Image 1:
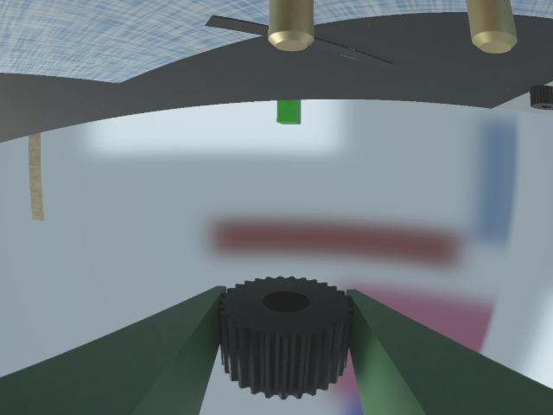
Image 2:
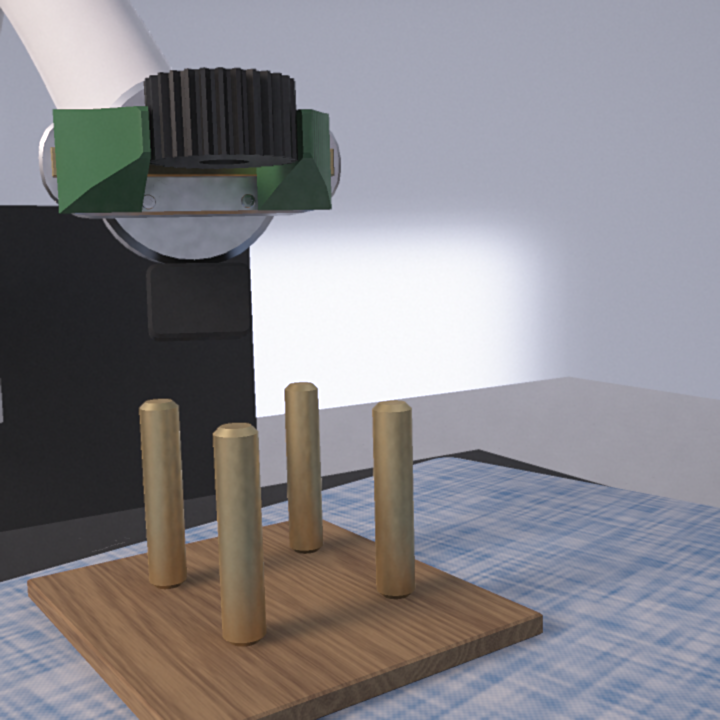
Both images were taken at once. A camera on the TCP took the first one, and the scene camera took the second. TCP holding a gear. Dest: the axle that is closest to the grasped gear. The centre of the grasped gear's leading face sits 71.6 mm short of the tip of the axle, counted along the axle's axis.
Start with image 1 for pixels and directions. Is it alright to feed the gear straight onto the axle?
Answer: Yes. It's lined up and straight, so push it straight on.
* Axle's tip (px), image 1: [291, 45]
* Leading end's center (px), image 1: [286, 301]
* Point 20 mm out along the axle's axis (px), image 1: [290, 116]
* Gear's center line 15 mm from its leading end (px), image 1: [284, 343]
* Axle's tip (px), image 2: [235, 425]
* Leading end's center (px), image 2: [223, 162]
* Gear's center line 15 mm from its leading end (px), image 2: [221, 104]
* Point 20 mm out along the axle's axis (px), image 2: [232, 354]
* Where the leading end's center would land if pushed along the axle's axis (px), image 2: [235, 425]
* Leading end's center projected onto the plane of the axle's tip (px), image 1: [291, 45]
